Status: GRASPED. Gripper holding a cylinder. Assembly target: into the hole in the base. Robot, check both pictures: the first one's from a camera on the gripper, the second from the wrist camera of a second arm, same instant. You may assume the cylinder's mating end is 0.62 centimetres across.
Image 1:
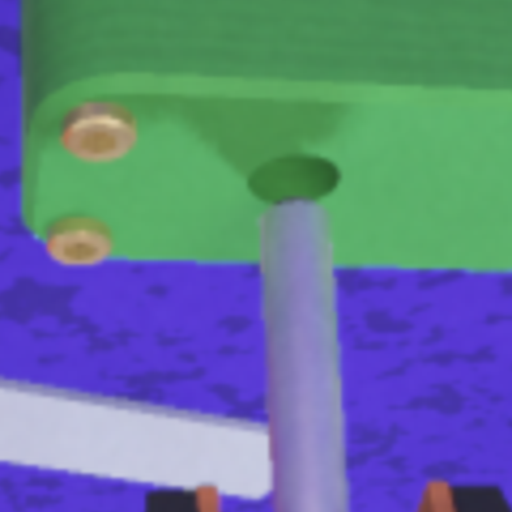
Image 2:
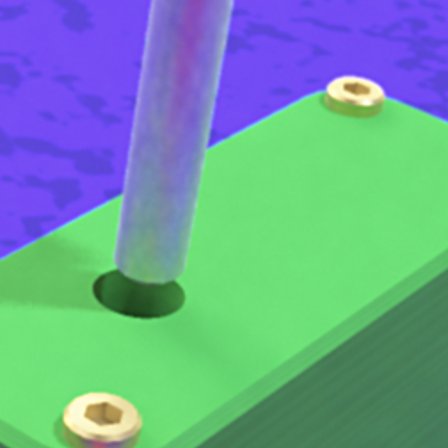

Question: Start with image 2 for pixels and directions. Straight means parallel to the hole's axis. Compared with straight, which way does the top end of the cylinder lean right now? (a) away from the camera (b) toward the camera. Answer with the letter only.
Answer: b
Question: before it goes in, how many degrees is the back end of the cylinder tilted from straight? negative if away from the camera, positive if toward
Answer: +2°
